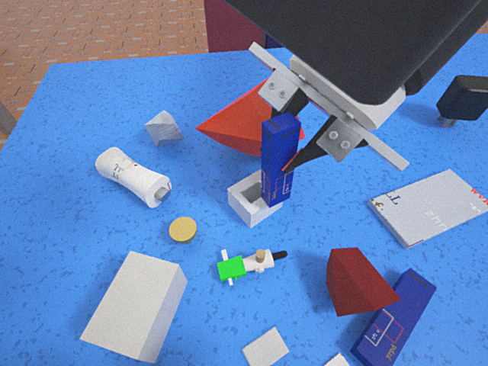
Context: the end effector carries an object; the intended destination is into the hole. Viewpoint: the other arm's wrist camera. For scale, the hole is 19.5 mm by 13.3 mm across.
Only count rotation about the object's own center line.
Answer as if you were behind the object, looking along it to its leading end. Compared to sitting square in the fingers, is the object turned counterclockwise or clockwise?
Clockwise
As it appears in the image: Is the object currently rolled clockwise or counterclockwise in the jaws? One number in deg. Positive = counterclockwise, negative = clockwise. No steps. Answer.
-19.2
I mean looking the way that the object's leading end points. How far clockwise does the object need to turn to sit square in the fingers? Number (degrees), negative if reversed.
-19.2
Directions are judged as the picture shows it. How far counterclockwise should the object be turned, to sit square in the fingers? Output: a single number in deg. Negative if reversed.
19.2
